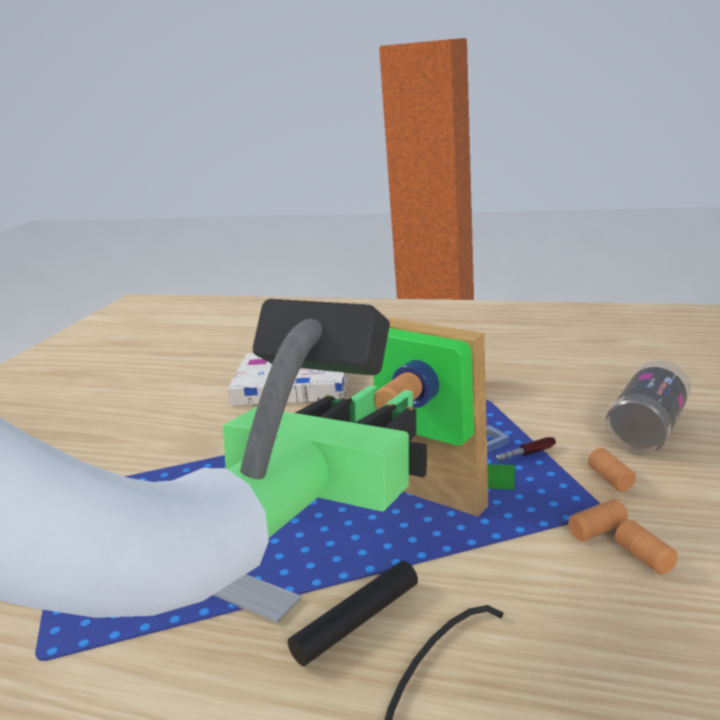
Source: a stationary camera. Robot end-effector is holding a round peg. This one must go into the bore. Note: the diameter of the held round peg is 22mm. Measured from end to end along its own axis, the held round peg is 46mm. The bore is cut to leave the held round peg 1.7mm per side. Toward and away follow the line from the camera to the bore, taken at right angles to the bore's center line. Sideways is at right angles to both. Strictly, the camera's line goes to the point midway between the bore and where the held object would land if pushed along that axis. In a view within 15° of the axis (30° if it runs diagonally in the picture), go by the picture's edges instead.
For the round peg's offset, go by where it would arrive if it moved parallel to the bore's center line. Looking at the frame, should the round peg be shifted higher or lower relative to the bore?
Lower
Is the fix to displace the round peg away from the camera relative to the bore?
Yes
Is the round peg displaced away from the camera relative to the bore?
No
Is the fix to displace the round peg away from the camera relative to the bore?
Yes
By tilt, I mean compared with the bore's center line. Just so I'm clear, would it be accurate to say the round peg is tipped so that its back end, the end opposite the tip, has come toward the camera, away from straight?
Yes
